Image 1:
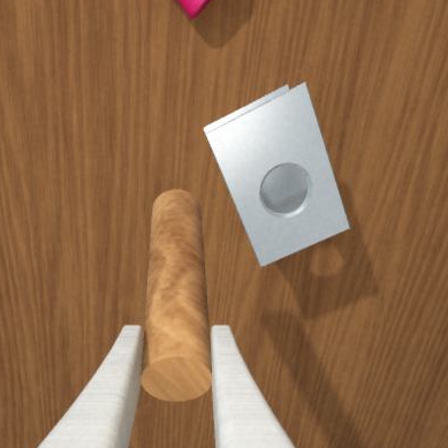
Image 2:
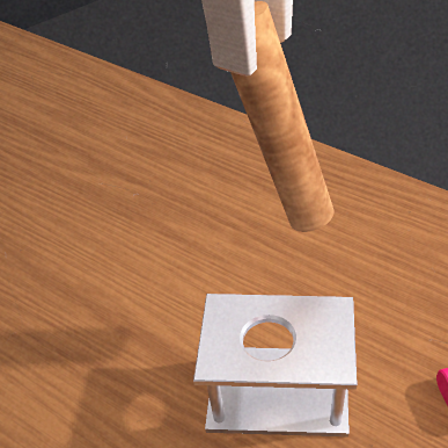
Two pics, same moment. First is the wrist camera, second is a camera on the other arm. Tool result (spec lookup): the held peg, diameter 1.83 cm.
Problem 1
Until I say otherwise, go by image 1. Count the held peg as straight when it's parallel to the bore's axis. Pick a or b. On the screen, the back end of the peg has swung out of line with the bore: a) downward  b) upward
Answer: a
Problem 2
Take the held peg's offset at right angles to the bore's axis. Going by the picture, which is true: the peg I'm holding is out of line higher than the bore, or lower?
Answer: lower
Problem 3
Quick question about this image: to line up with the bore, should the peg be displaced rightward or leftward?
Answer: It should be displaced rightward.
